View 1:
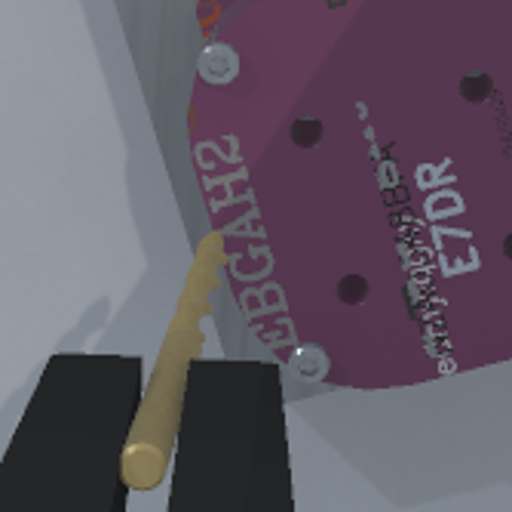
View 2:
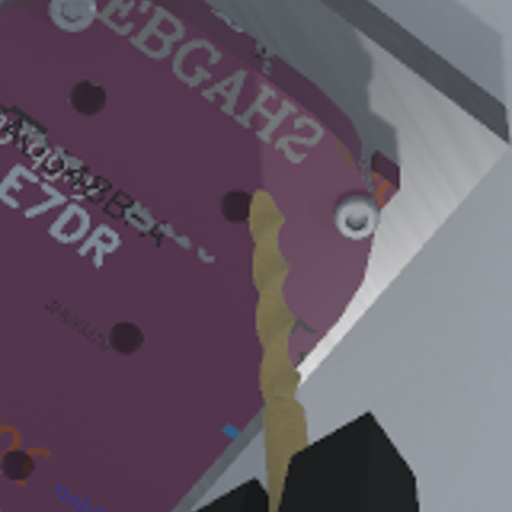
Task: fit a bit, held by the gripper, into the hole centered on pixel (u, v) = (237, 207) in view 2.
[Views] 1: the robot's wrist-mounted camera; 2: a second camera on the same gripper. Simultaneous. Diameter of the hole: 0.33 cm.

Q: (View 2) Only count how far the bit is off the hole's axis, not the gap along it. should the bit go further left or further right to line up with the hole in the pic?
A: further left
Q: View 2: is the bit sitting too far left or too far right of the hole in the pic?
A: too far right
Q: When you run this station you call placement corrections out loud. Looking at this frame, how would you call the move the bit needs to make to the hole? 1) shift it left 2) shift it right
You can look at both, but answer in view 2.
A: 1
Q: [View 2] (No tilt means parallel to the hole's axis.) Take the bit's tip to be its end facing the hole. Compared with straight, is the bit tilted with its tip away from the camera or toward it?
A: It's tilted with its tip toward the camera.
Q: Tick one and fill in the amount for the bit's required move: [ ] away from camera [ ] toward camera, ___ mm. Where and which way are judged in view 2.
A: Away from camera, 9 mm
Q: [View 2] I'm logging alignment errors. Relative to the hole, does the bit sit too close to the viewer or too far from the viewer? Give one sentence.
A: It sits too close to the viewer.
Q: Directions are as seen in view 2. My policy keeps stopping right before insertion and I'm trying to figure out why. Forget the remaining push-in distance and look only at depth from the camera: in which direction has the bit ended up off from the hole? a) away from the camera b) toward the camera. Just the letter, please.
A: b
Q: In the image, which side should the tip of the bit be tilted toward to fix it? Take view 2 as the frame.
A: Right
